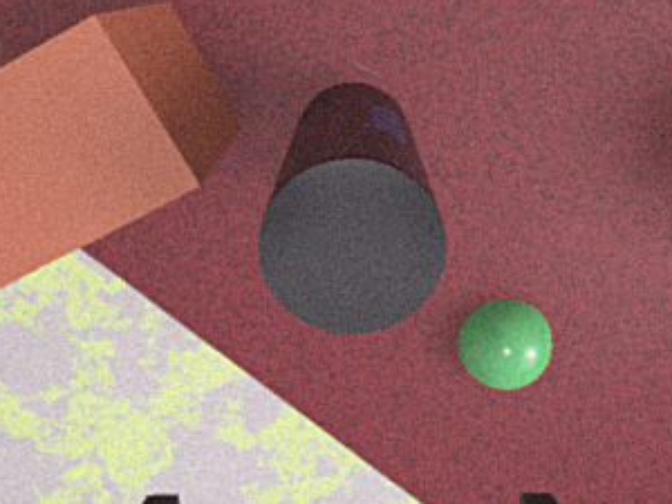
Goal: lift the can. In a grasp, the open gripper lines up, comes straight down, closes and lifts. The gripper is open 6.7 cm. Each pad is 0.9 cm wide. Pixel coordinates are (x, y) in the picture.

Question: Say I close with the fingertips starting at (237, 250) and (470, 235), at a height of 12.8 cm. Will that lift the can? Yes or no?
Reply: Yes
